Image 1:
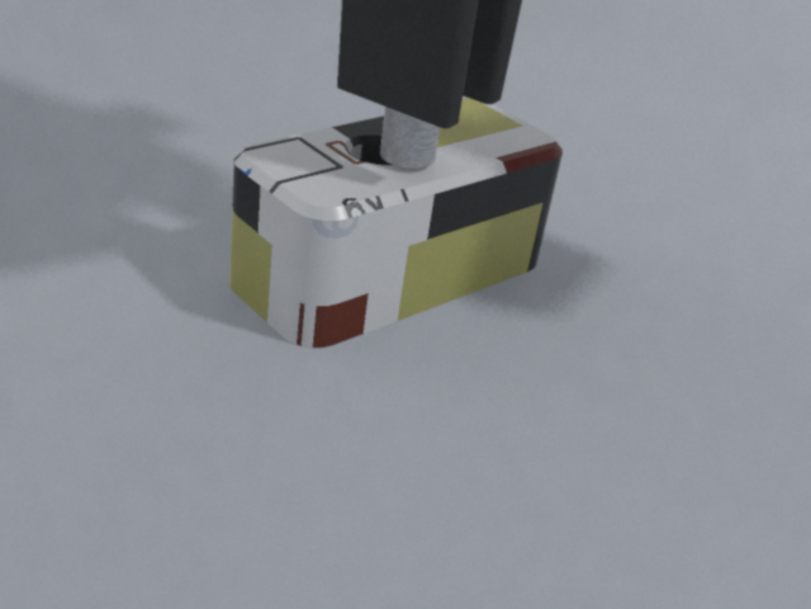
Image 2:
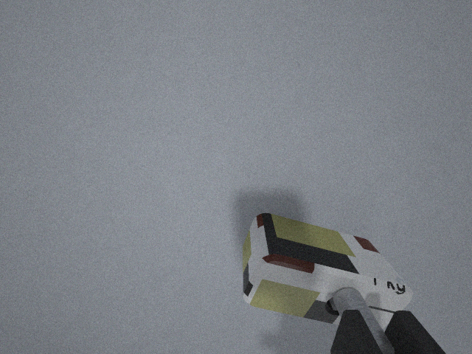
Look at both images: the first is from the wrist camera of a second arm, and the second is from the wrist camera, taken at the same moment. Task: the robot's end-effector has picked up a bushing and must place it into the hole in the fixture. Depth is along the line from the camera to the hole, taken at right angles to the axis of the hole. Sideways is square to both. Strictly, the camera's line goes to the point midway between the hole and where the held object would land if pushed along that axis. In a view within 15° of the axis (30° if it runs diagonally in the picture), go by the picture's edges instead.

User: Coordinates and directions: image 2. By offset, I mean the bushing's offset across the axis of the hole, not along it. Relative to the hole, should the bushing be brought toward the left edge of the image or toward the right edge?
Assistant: It should be brought toward the left edge.

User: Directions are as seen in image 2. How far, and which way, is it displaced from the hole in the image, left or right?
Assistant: 3 mm right

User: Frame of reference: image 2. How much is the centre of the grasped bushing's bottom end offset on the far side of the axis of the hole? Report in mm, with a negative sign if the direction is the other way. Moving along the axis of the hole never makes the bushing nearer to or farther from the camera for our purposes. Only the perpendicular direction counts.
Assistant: -6
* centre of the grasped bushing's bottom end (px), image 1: [408, 155]
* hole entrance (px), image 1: [378, 149]
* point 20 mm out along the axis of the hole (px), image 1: [390, 48]
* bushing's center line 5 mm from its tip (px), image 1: [411, 131]
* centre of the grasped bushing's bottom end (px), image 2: [346, 297]
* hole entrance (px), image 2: [341, 305]
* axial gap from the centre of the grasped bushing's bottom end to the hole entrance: 1 mm
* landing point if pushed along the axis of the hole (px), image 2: [345, 294]
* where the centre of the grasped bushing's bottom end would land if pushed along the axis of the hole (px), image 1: [407, 161]

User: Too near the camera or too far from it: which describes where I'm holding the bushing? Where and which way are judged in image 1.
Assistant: Too near the camera.

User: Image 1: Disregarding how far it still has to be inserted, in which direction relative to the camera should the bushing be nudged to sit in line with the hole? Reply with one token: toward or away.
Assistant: away
